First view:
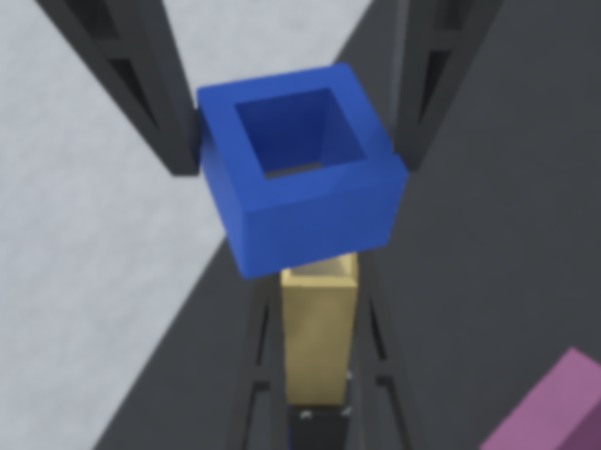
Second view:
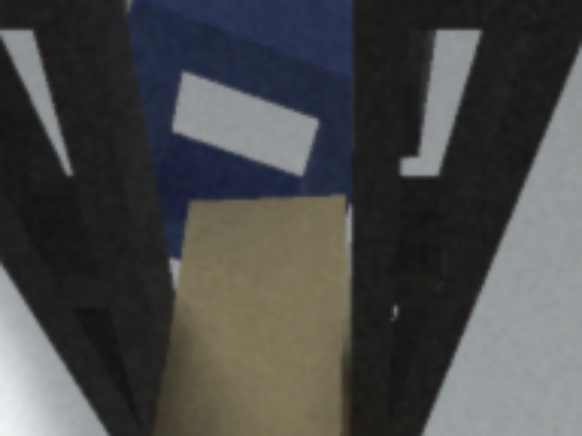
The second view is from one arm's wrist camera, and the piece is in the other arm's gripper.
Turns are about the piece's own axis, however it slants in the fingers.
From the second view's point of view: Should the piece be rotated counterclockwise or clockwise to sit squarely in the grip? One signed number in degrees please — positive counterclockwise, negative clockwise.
20
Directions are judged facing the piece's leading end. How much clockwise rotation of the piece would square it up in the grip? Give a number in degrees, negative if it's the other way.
-20
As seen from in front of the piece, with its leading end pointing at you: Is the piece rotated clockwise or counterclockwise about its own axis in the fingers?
Clockwise
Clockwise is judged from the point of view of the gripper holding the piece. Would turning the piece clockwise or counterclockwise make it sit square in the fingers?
Clockwise
